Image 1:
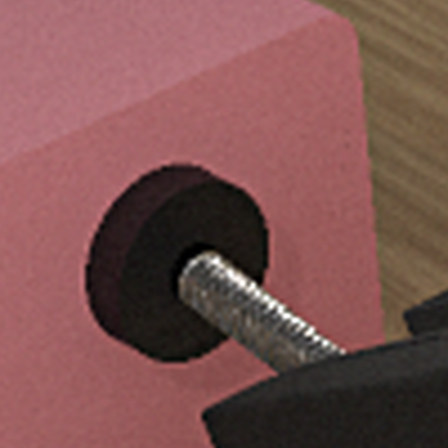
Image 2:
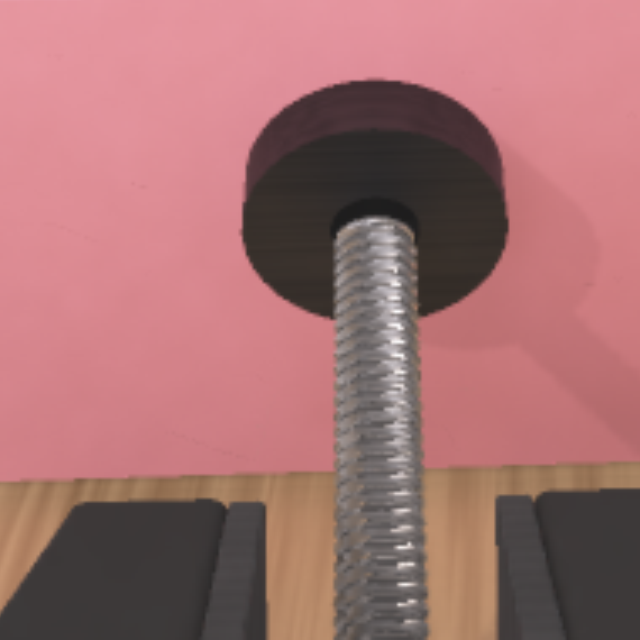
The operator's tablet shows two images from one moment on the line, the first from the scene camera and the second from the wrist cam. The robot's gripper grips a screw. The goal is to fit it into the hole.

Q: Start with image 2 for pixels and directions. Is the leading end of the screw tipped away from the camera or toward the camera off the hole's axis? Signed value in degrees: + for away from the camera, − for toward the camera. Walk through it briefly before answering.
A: If it were straight, the screw would be seen about 45° from end-on
It's seen about 56° from end-on
Its tail end leans 56 - 45 = 11° away from the camera, so its leading end points toward the camera
Answer: -11
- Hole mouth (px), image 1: (194, 272)
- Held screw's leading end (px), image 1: (199, 275)
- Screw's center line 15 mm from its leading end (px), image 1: (295, 351)
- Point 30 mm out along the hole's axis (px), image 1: (390, 377)
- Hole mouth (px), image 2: (375, 230)
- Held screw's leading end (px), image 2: (375, 237)
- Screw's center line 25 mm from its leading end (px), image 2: (381, 588)
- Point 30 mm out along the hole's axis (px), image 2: (381, 613)
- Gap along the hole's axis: 0.7 mm
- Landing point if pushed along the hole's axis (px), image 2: (375, 231)
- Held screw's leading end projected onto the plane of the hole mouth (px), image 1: (194, 273)
